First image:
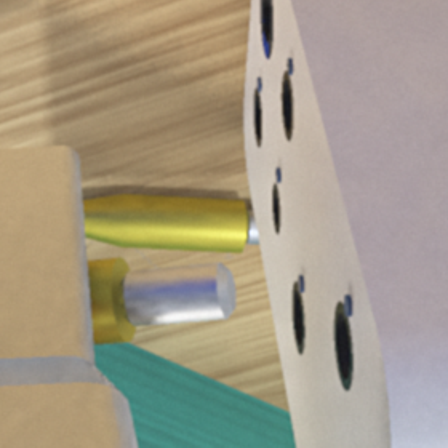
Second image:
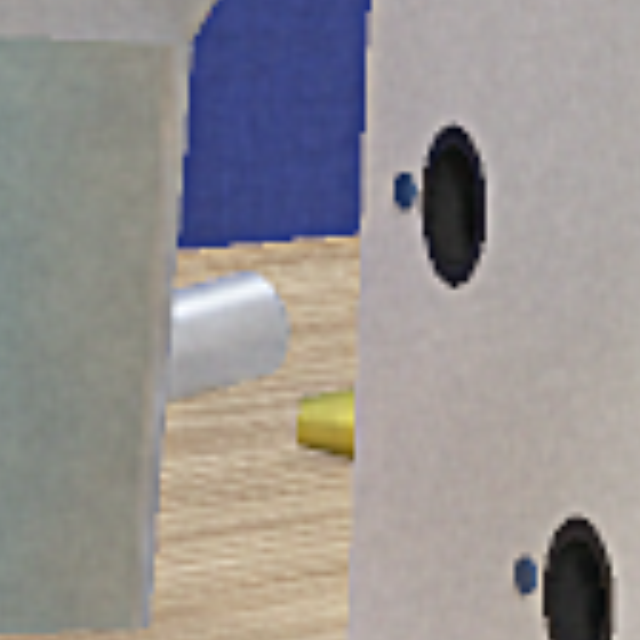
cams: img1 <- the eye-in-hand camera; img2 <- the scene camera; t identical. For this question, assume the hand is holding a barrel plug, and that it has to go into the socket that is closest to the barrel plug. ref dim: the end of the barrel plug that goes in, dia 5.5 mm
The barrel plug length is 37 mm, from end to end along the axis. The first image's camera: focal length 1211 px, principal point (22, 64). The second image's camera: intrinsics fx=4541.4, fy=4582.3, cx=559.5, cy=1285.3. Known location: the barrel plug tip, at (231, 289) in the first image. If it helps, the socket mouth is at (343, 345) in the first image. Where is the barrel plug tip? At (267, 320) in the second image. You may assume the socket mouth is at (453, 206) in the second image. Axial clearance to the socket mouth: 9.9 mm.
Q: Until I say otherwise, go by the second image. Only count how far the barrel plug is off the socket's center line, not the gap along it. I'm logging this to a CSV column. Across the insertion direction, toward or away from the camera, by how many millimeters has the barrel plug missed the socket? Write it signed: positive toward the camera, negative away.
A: -2.3

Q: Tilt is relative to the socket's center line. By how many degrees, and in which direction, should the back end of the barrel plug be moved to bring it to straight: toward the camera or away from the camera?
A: 15.2°, away from the camera

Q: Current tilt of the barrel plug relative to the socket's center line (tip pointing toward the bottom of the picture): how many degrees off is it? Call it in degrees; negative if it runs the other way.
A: -11.3

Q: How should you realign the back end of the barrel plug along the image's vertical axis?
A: Tilt it up
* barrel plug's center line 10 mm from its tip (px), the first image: (134, 298)
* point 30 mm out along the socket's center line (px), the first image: (26, 353)
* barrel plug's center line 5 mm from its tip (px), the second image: (192, 341)
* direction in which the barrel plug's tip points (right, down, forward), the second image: [0.74, -0.34, 0.58]
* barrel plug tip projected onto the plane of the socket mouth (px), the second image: (438, 316)
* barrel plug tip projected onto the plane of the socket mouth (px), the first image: (333, 287)

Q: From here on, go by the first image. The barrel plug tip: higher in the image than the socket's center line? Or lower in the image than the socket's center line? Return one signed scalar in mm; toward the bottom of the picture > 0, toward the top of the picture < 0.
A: -5.6

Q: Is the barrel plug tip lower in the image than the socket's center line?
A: no
